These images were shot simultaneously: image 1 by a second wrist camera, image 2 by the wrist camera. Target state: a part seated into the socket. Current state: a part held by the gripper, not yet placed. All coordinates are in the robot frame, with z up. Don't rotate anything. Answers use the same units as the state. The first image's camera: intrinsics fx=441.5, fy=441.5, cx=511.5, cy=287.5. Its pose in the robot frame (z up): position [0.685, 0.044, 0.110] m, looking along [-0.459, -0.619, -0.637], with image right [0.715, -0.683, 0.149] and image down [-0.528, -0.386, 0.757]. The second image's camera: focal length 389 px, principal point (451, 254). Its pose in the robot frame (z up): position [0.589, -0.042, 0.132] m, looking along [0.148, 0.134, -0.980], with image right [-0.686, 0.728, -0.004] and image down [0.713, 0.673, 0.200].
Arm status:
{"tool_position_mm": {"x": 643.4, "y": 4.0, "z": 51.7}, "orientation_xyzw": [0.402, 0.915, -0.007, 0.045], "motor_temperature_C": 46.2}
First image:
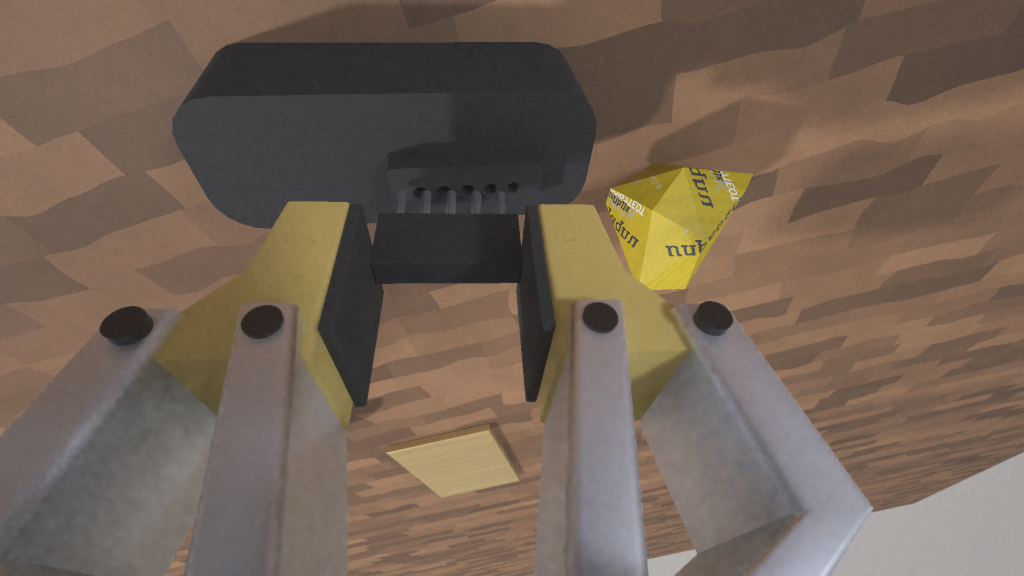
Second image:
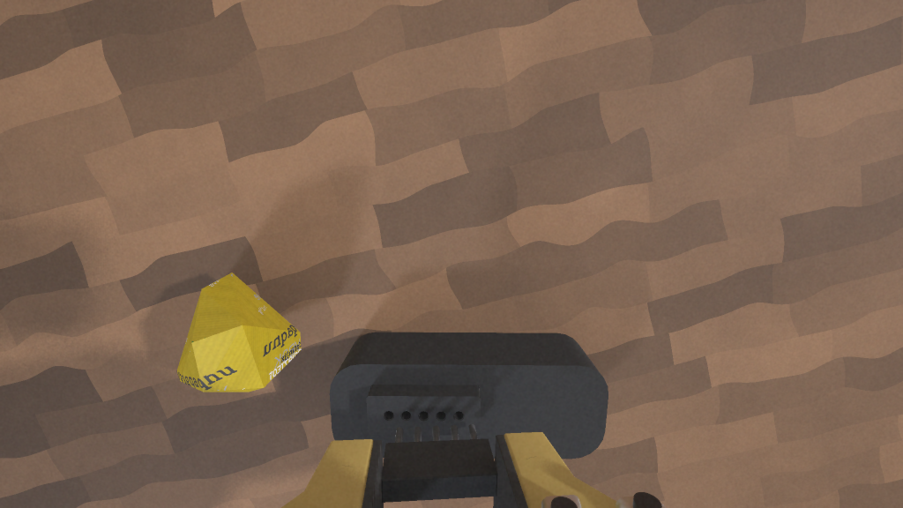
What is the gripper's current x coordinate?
643.4 mm

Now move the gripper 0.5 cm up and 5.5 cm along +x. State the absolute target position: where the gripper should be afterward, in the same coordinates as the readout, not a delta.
{"x": 698.4, "y": 4.0, "z": 56.7}

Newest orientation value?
[0.402, 0.915, -0.007, 0.045]

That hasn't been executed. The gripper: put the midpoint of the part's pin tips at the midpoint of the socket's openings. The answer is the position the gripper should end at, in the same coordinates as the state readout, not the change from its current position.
{"x": 644.6, "y": 0.1, "z": 48.4}
